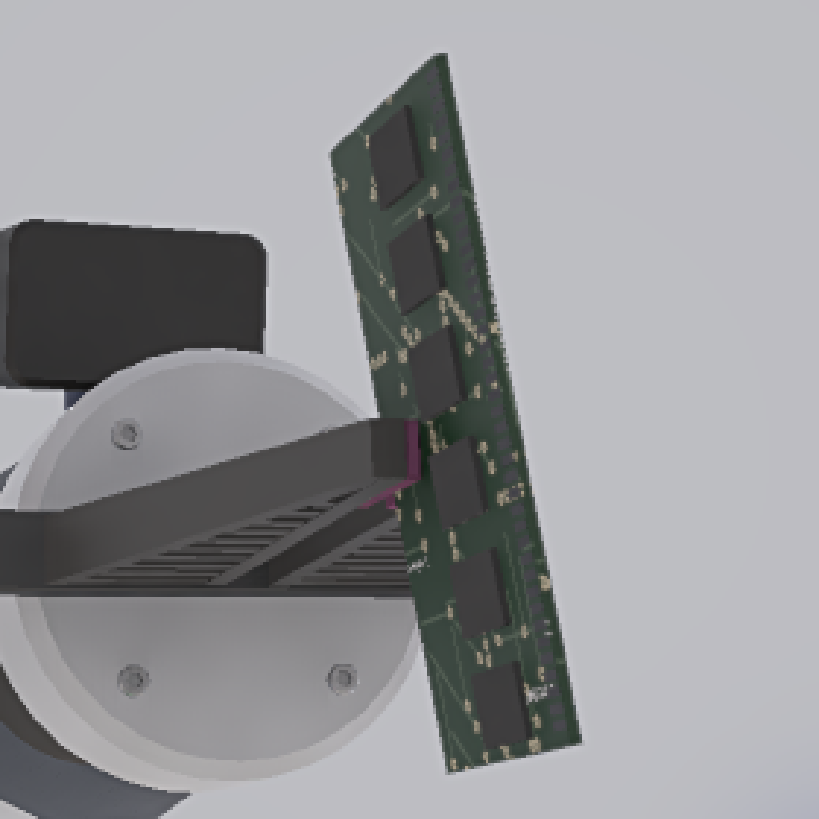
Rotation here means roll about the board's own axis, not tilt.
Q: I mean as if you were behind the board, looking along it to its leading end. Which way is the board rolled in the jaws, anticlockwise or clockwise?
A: clockwise
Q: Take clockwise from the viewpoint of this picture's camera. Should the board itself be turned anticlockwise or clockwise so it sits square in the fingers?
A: clockwise
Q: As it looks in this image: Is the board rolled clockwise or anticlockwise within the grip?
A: anticlockwise
